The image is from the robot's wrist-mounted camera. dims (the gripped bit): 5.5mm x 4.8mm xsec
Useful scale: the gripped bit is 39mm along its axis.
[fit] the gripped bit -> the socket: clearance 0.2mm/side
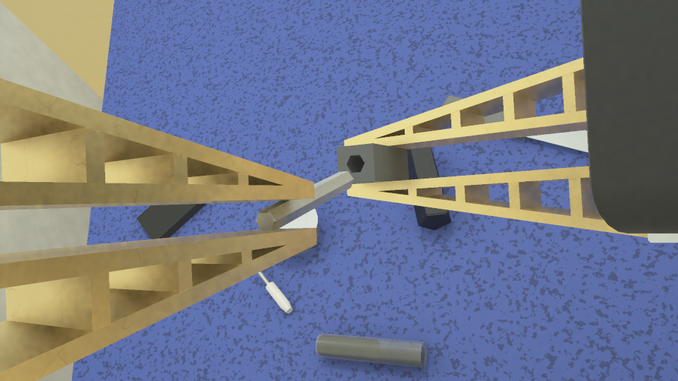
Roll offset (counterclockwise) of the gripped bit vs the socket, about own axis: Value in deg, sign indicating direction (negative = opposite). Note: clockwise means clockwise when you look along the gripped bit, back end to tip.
1

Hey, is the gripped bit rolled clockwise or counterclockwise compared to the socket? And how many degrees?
1 deg counterclockwise

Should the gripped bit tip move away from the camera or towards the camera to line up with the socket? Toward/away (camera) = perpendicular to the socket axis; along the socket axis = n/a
Away

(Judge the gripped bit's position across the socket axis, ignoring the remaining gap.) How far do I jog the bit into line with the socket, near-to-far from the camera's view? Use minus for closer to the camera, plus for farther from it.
+1.7 mm

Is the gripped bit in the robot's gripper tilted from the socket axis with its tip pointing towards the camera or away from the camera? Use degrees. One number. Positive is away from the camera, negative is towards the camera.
-1

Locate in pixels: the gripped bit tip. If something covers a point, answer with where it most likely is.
[345, 179]

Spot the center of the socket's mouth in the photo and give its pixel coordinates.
[355, 163]

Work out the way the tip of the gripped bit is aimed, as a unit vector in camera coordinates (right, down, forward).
[0.46, -0.25, 0.85]

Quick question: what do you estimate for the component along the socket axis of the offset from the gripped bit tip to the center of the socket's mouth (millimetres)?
9.7

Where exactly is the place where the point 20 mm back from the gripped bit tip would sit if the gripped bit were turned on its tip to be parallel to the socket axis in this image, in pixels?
[310, 178]

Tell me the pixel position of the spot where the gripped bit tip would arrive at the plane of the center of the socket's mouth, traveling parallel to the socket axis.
[359, 179]

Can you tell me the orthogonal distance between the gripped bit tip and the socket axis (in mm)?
5.0
